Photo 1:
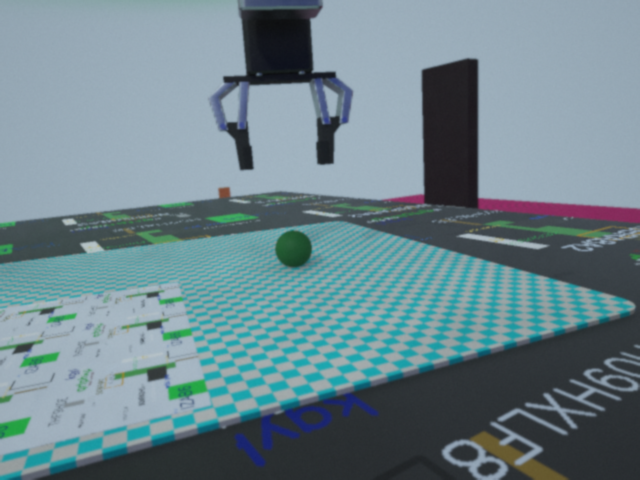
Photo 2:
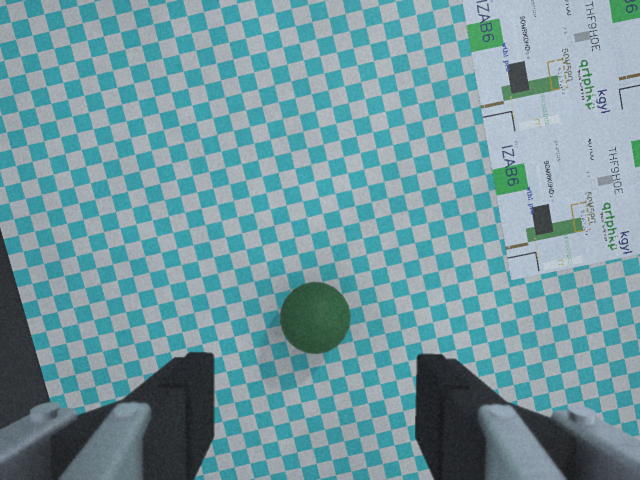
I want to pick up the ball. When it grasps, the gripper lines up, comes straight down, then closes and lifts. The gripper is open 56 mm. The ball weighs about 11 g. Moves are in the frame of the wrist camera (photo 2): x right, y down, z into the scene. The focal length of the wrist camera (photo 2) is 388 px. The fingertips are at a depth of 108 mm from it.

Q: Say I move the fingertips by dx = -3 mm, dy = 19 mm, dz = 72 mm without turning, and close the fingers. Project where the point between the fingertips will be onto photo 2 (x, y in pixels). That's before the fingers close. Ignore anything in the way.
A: (310, 374)

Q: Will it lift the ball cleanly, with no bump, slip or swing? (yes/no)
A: no

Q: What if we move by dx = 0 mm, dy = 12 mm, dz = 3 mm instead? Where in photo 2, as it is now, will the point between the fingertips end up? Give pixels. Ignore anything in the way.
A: (315, 434)

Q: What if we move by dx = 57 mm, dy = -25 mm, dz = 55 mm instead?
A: (452, 285)

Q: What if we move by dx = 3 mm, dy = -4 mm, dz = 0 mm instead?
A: (324, 381)

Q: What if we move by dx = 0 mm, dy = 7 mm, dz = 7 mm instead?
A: (315, 410)

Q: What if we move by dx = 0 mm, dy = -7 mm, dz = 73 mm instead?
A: (317, 317)

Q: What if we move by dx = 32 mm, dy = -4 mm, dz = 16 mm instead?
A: (416, 362)
